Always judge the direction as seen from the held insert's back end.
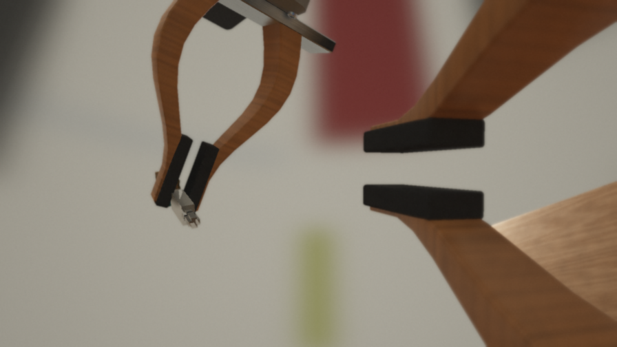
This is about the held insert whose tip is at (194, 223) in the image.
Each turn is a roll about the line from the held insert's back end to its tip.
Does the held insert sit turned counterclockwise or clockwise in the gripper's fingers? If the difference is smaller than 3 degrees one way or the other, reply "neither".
Clockwise
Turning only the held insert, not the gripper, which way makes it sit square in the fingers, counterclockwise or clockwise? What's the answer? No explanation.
Counterclockwise
